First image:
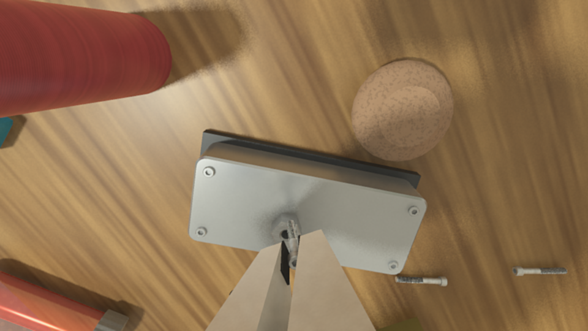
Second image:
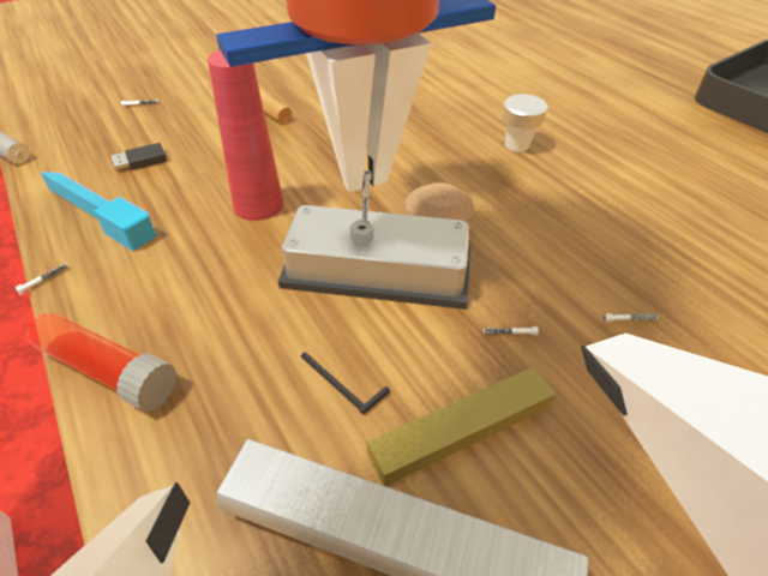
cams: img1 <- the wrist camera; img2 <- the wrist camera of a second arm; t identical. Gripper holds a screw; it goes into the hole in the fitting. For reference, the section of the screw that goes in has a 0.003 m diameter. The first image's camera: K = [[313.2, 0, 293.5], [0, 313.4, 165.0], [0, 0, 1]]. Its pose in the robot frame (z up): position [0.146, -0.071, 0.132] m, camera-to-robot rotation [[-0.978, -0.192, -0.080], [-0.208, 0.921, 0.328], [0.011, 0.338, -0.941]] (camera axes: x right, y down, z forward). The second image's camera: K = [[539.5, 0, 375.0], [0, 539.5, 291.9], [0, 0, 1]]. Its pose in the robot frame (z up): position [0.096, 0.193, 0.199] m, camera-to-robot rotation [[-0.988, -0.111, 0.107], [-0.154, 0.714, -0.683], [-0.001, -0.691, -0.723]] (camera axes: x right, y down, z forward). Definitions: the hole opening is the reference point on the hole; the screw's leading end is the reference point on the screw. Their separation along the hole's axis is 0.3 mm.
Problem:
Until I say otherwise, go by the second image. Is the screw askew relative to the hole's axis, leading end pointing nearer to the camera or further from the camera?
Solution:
nearer

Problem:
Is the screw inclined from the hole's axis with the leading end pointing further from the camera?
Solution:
no

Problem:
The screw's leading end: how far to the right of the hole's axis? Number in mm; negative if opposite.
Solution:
1.5

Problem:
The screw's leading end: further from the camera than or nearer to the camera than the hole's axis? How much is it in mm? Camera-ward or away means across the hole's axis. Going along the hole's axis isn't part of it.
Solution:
5.3 mm further

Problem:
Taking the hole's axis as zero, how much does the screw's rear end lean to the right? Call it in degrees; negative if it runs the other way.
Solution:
3.2
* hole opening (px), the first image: (286, 235)
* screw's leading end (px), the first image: (290, 223)
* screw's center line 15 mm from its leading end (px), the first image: (293, 244)
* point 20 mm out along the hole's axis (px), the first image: (285, 270)
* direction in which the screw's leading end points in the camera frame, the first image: [-0.07, -0.27, 0.96]
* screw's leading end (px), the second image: (364, 218)
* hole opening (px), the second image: (361, 226)
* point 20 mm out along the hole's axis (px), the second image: (360, 192)
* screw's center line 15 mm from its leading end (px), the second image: (366, 192)
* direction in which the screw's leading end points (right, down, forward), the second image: [-0.05, 0.74, 0.67]
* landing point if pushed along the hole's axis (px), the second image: (364, 219)
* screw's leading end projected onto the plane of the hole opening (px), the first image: (290, 223)
